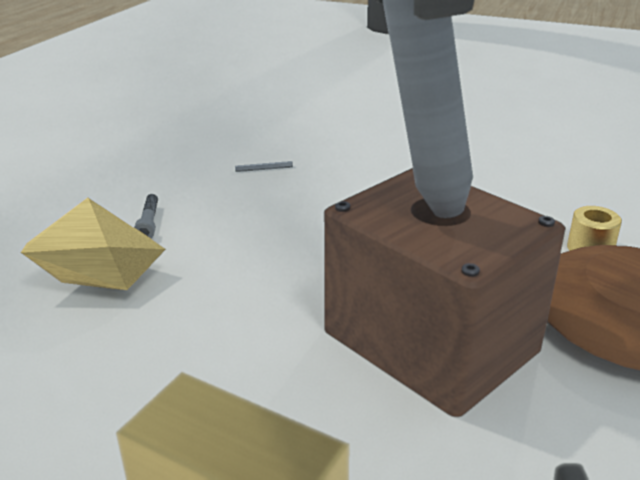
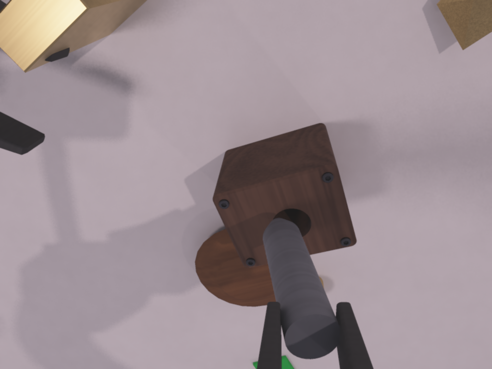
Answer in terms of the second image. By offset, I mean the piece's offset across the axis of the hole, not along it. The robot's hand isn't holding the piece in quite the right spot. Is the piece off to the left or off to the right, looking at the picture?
It's off to the left.
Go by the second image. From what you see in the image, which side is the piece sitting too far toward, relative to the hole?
The left
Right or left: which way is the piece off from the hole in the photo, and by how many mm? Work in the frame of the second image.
Left, 6.7 mm
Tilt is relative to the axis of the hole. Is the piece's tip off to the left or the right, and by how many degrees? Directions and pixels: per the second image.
The left, 9°
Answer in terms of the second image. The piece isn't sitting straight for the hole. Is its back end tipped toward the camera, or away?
Toward
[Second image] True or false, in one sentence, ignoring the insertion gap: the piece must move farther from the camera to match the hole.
True, it must move farther from the camera.
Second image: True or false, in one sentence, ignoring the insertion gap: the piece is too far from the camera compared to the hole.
False, it is not too far from the camera.
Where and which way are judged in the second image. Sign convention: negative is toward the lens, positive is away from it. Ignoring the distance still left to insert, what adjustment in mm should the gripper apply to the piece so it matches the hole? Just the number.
2.0
